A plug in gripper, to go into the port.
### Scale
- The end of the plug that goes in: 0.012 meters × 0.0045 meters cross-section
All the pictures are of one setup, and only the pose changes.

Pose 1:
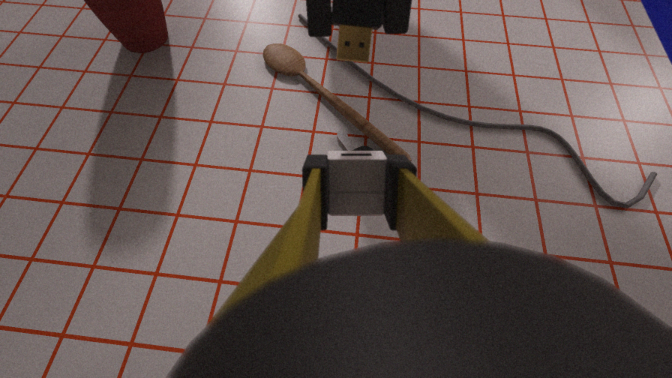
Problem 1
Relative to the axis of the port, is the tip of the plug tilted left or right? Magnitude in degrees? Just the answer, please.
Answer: left, 5°
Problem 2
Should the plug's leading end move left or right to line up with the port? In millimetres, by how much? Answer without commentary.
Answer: right, 2 mm
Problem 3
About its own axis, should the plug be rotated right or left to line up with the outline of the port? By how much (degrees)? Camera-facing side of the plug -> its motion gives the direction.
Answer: left, 2°
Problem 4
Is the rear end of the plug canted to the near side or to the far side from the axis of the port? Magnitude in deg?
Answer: far side, 2°

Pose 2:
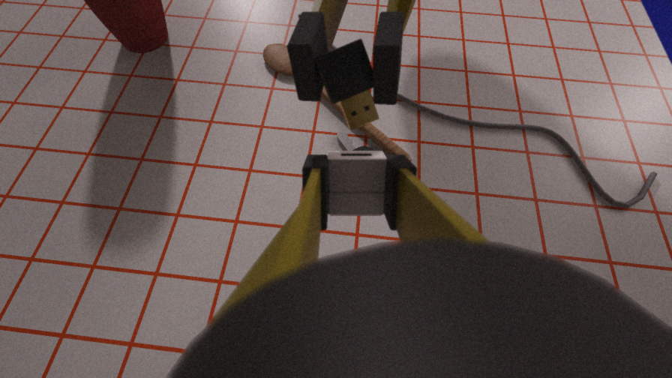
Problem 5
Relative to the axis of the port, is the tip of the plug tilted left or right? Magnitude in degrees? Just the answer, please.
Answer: right, 21°
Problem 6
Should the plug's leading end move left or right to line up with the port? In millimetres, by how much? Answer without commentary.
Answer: left, 3 mm
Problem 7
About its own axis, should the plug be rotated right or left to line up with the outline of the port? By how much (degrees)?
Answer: left, 6°
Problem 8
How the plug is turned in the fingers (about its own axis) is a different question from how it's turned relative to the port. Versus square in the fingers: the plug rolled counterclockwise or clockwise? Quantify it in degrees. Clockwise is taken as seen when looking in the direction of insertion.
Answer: counterclockwise, 19°
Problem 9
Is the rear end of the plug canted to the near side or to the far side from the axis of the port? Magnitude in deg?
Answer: near side, 6°

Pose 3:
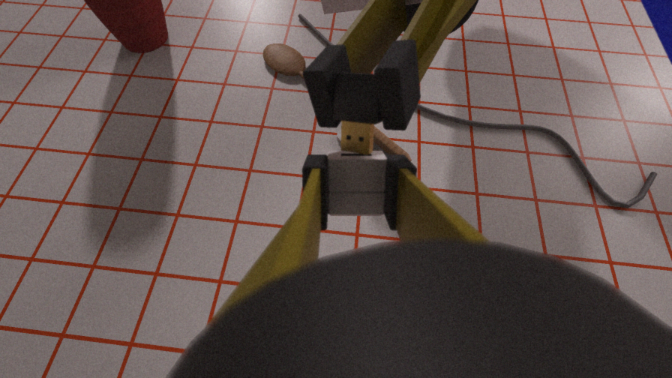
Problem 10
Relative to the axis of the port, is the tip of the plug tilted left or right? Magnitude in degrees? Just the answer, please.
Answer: left, 2°
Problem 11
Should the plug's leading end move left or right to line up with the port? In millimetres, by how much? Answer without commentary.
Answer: 0 mm
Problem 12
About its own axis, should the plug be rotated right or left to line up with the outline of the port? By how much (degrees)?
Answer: right, 27°
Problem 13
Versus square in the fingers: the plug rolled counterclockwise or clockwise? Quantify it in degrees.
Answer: 0°
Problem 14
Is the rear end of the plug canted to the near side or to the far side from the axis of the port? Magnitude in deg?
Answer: near side, 2°

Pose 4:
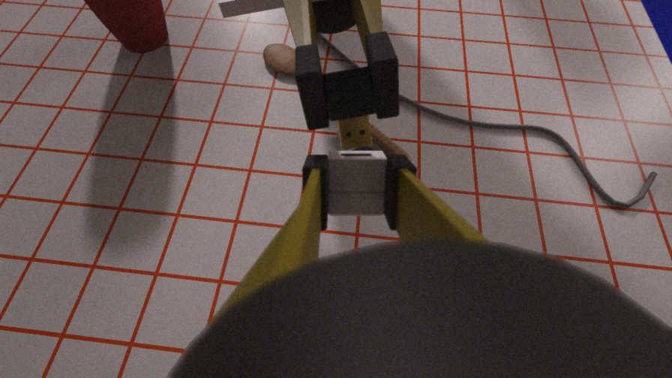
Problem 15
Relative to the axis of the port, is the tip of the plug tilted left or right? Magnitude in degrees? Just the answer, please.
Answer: right, 9°
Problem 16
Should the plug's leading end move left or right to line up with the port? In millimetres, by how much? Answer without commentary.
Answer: 0 mm
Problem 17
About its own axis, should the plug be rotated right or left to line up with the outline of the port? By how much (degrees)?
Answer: left, 4°
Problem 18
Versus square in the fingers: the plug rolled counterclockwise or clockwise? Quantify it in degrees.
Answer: counterclockwise, 4°
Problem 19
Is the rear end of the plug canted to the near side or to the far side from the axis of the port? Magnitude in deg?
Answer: near side, 1°

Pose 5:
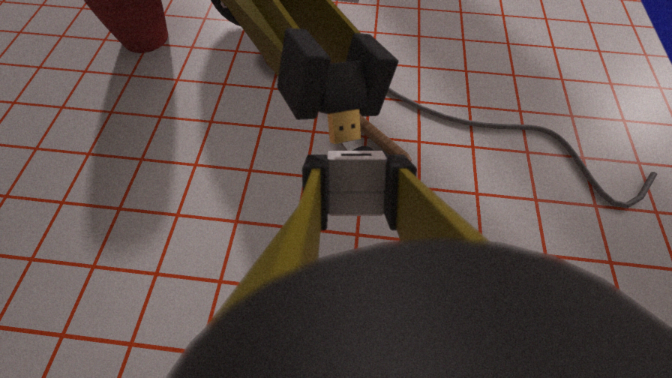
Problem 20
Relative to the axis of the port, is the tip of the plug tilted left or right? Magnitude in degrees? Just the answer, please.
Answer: right, 5°
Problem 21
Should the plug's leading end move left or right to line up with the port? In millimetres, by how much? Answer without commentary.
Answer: right, 4 mm
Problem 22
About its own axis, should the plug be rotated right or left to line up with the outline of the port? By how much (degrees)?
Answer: left, 28°
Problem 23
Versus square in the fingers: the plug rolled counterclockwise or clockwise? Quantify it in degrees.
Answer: 0°
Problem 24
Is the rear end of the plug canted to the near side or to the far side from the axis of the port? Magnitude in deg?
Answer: near side, 2°

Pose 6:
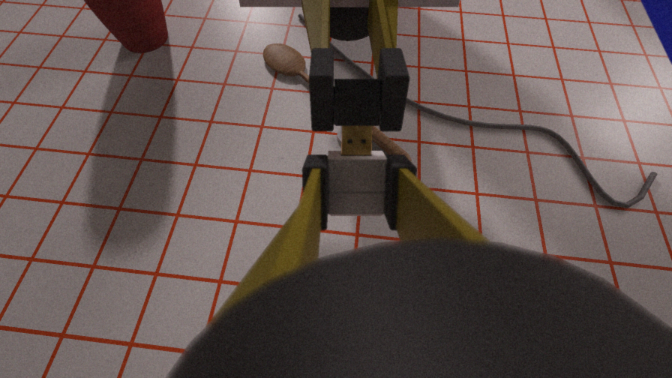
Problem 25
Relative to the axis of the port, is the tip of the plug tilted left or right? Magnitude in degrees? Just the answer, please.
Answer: 0°
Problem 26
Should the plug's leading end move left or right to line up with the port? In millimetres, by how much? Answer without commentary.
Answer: 0 mm
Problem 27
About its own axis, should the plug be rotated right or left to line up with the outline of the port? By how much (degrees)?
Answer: 0°
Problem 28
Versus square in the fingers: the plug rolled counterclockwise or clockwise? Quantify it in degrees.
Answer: 0°
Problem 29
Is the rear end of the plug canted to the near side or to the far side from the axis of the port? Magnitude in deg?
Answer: 0°
